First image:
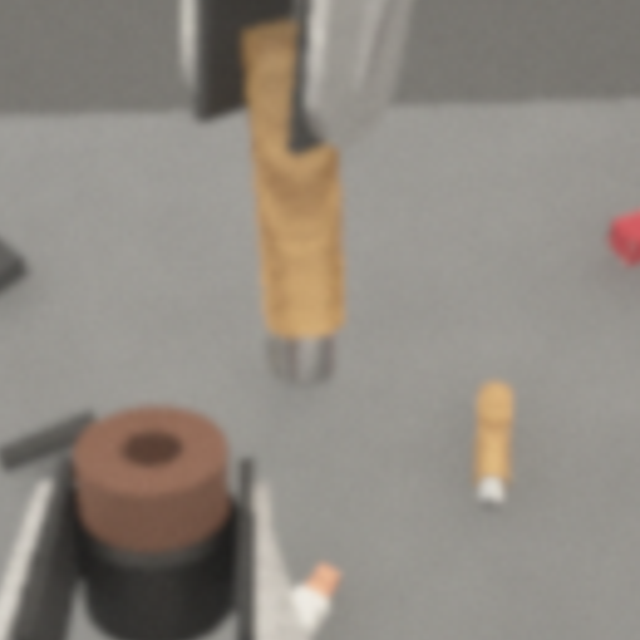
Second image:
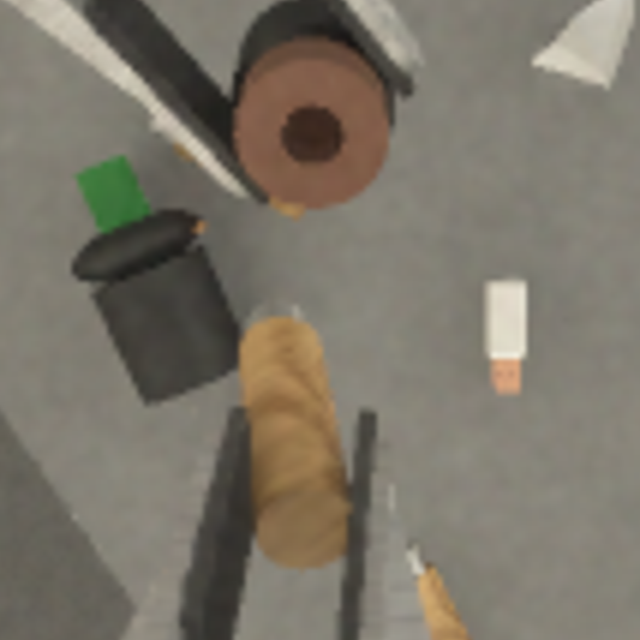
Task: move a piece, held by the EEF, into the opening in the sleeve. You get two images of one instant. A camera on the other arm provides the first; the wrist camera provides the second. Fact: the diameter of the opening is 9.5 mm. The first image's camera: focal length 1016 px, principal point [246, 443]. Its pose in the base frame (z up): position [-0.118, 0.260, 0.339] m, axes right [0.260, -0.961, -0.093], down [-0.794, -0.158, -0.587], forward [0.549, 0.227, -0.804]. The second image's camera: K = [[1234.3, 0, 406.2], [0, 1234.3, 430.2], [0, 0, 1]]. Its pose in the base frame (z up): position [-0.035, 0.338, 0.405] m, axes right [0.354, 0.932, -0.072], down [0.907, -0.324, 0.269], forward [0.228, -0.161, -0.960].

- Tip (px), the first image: [308, 373]
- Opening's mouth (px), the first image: [151, 447]
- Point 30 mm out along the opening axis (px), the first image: [139, 265]
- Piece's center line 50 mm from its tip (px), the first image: [290, 63]
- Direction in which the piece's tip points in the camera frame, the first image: [0.08, 0.86, 0.51]
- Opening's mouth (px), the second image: [312, 136]
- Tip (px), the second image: [275, 323]
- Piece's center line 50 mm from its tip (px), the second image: [303, 509]
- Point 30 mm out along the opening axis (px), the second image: [309, 220]
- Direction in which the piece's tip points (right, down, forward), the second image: [-0.16, -0.56, 0.81]
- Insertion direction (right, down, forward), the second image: [-0.05, -0.56, 0.83]
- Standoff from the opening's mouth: 1 mm
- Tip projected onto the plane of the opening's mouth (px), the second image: [276, 321]
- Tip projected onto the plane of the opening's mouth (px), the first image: [308, 376]
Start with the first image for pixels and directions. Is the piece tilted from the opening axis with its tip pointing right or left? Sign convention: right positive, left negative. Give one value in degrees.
5
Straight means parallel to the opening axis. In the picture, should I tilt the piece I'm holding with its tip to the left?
Yes
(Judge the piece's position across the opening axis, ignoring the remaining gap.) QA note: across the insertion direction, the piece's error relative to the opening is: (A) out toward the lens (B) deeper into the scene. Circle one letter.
B
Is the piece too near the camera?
No
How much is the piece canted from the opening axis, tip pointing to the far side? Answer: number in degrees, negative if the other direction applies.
-4
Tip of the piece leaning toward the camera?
Yes
